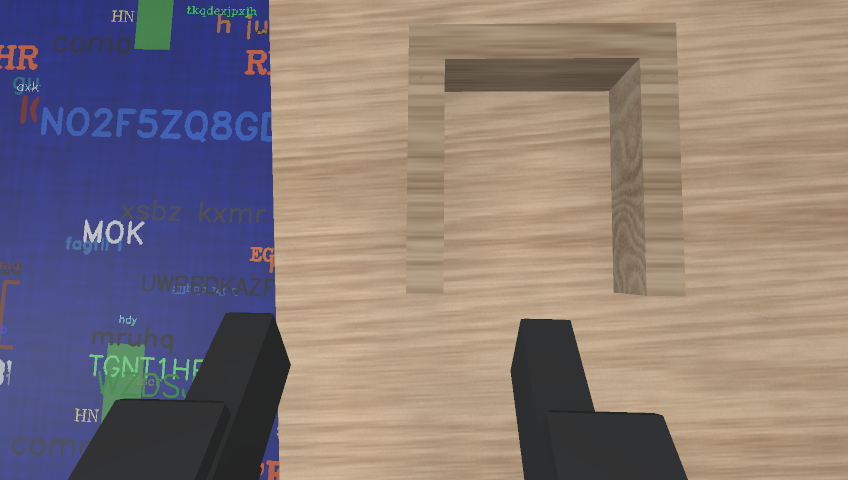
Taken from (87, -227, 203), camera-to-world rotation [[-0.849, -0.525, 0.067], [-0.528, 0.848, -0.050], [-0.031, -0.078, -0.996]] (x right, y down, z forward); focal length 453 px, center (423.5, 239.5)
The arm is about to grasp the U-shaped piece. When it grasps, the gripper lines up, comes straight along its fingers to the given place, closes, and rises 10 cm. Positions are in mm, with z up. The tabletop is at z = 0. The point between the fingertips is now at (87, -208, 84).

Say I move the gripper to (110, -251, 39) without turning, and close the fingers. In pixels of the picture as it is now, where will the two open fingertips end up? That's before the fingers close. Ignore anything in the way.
(337, 185) and (502, 187)

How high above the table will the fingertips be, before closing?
39 mm

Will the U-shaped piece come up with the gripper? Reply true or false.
false

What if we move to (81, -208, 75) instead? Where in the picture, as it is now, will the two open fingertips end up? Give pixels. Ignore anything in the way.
(311, 343) and (527, 348)

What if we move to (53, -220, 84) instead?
(418, 365) and (654, 371)

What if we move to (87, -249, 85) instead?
(368, 201) and (598, 204)
